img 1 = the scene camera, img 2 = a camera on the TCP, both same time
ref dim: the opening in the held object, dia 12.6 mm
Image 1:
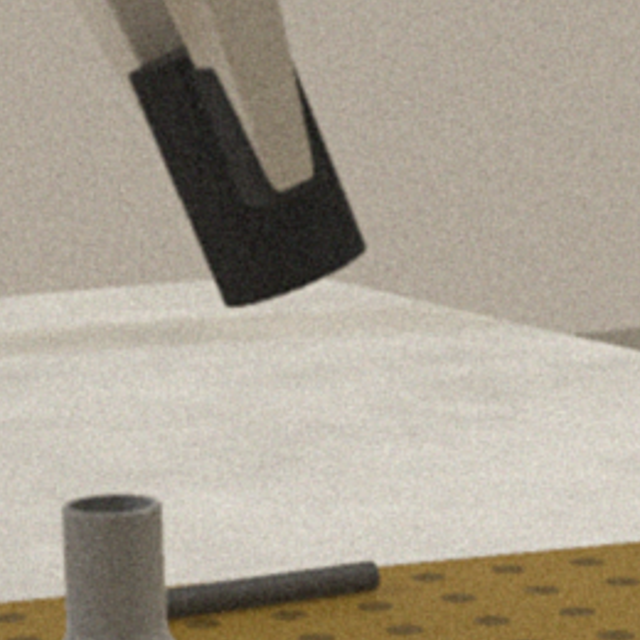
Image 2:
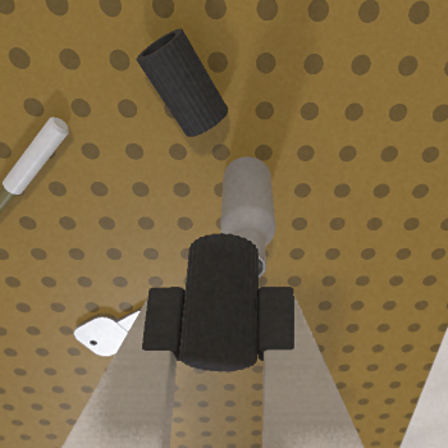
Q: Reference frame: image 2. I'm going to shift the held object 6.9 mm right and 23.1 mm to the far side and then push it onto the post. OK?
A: Not yet. Tilt the held object's tail end 21° to the near side, pivoting on its leading end. Then make that move, and slide it straight on.
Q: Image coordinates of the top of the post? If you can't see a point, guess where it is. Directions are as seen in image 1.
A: (111, 504)
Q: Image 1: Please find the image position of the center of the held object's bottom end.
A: (295, 275)
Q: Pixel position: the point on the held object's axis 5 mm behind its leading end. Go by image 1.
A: (278, 234)
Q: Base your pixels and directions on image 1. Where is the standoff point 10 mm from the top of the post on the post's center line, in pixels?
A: (108, 413)
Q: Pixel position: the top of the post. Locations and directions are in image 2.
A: (248, 267)
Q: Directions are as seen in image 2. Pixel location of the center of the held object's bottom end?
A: (224, 252)
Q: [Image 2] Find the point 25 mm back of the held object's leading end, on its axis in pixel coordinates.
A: (219, 348)
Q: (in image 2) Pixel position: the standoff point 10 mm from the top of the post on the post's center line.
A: (249, 288)
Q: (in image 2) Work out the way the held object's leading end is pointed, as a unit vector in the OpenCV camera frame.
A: [0.00, -0.89, 0.45]
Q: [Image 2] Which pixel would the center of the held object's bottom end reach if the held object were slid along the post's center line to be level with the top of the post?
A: (226, 202)
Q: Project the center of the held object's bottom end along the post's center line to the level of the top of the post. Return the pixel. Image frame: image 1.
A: (300, 475)
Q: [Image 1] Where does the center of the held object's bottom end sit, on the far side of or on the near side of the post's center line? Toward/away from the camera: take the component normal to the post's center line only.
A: far side
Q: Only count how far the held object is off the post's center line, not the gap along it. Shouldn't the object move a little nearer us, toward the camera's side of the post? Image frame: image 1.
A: Yes
